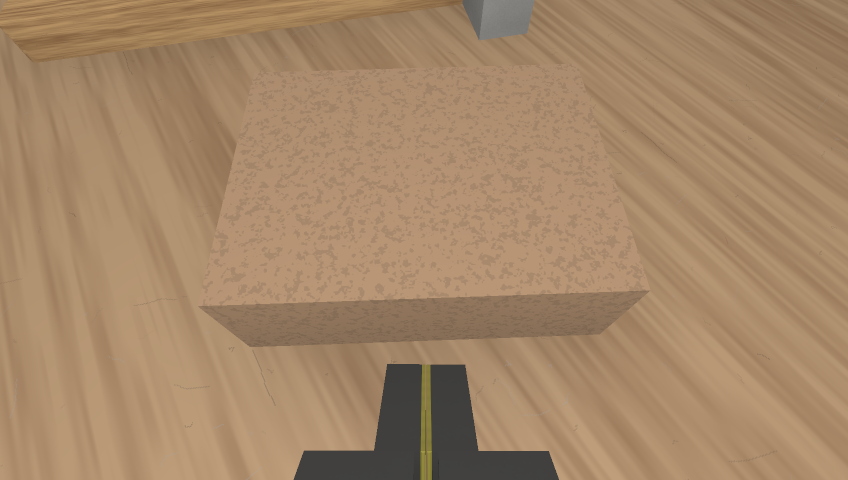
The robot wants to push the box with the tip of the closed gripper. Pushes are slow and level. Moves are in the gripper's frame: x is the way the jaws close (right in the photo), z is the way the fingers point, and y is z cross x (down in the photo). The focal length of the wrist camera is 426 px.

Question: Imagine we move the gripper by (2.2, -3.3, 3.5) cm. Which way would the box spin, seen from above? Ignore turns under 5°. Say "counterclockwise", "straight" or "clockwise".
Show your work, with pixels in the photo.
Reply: The push goes from (426, 397) to (502, 222).
In the photo, it goes mostly up.
The center of mass is at (420, 199). Projected to the push's height, it's at (420, 176).
The push's line passes right of the center of mass.
Pushing up, right of the center of mass, turns it counterclockwise.
Answer: counterclockwise
